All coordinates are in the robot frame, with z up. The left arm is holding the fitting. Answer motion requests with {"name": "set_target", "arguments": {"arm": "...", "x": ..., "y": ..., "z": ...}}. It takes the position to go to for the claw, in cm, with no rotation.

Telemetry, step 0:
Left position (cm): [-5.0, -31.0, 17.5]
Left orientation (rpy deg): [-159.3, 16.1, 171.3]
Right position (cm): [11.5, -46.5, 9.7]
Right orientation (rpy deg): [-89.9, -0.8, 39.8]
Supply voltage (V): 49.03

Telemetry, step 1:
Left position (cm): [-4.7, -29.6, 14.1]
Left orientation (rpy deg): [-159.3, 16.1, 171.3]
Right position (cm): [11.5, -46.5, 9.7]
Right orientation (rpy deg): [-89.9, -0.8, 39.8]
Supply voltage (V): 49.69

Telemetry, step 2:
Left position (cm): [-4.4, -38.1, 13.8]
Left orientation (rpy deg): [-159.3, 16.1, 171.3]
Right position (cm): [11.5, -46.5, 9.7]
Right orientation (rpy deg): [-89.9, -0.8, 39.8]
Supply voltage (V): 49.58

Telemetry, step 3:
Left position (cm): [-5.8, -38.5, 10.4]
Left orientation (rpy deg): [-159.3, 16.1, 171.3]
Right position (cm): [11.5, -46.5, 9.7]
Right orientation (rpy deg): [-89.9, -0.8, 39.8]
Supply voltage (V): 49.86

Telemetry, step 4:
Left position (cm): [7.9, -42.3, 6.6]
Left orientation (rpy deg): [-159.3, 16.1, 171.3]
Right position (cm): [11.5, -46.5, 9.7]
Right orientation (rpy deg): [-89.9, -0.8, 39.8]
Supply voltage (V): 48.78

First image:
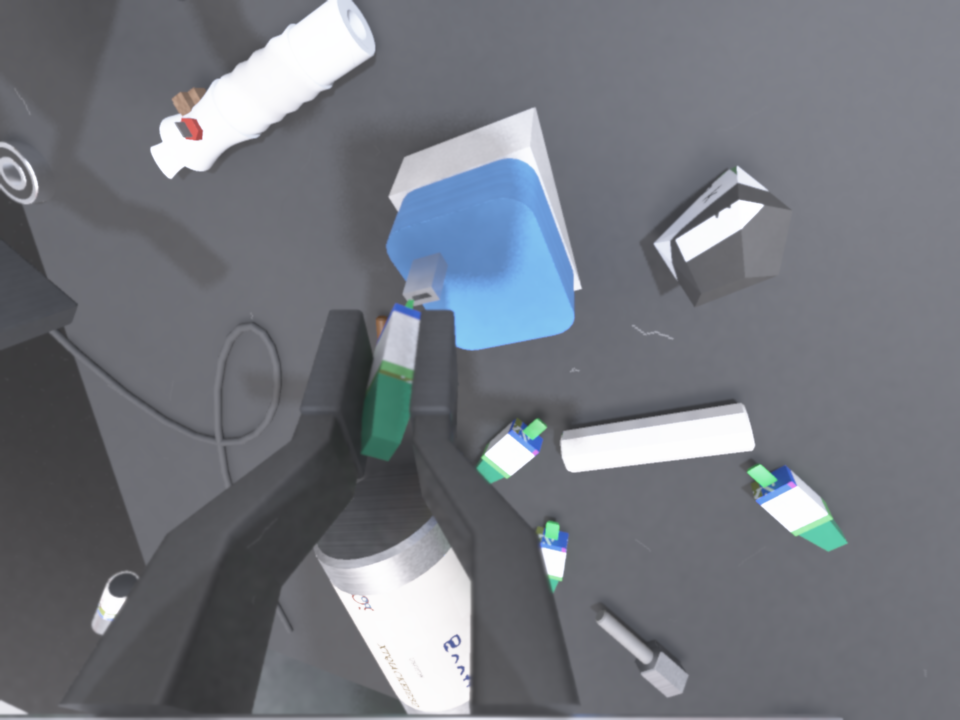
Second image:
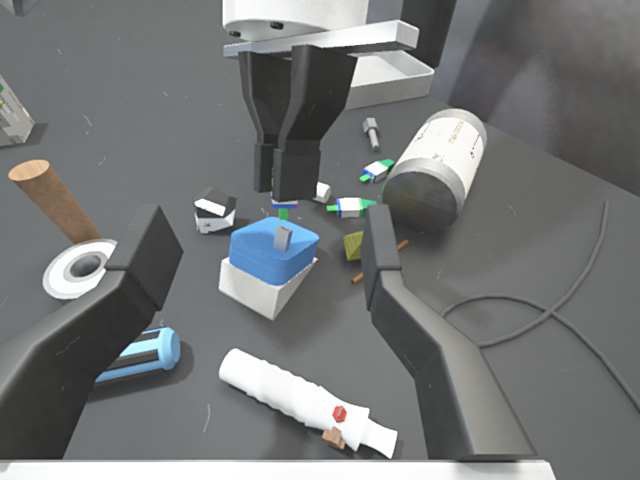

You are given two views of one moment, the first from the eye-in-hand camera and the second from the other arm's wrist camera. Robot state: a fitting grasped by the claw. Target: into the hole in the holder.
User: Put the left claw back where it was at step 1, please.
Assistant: {"name": "set_target", "arguments": {"arm": "left", "x": -4.7, "y": -29.6, "z": 14.1}}
